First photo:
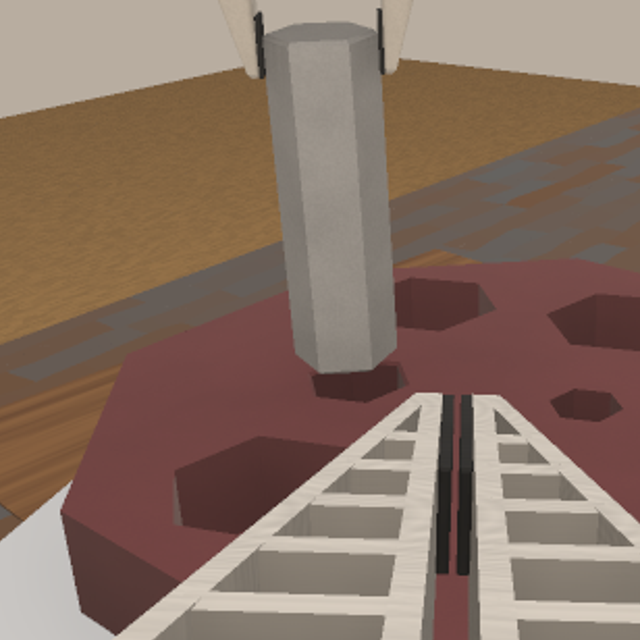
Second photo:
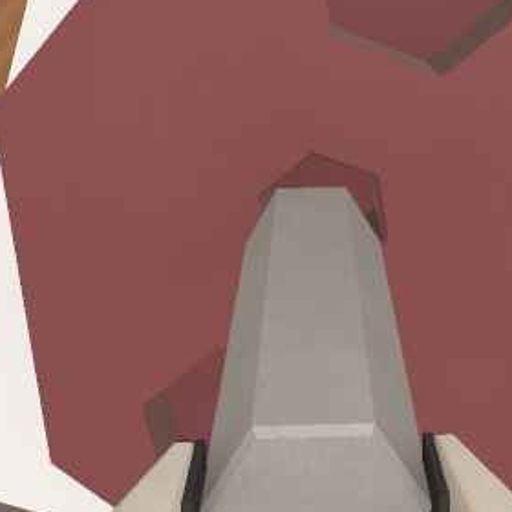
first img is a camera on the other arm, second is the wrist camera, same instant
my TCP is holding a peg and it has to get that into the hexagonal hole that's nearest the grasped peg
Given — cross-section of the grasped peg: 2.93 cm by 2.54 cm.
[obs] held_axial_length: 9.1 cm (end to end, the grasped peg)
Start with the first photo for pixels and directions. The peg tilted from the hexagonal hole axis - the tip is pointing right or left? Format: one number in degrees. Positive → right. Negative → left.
0
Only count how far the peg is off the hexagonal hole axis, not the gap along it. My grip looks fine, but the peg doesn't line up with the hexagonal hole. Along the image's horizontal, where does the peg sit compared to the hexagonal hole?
To the left of it.
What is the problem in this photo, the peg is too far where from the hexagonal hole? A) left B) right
A
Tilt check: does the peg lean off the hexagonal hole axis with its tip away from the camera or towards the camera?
away
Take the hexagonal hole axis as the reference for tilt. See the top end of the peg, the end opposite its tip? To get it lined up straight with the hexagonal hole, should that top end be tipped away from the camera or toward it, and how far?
Away from the camera, 3 degrees.
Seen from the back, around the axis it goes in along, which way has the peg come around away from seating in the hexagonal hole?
Counterclockwise
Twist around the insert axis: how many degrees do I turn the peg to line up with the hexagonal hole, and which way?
22°, clockwise
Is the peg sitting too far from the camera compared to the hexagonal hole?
No
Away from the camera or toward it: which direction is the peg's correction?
Away from the camera.
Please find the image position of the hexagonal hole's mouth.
(357,378)
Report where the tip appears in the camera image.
(346,353)
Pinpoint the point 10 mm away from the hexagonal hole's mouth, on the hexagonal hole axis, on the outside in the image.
(355,347)
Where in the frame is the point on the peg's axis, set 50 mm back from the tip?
(332,187)
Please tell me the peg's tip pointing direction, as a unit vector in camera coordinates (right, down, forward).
[0.03, 0.89, 0.46]
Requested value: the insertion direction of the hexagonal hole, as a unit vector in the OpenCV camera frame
[0.03, 0.91, 0.42]
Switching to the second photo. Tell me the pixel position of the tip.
(312,241)
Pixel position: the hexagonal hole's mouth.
(323,219)
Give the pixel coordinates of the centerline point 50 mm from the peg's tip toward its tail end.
(314,353)
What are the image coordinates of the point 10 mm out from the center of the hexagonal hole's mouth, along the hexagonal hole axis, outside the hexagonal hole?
(324,233)
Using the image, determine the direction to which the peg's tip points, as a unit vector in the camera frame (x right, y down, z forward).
[-0.02, -0.39, 0.92]
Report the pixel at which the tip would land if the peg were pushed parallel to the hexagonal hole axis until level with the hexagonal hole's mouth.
(312,227)
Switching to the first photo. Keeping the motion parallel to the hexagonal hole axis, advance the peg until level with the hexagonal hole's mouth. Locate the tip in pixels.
(348,382)
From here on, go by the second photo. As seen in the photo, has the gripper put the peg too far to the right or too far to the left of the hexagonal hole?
It has put it too far to the left.
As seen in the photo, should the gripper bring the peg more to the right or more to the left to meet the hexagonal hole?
It should bring it more to the right.
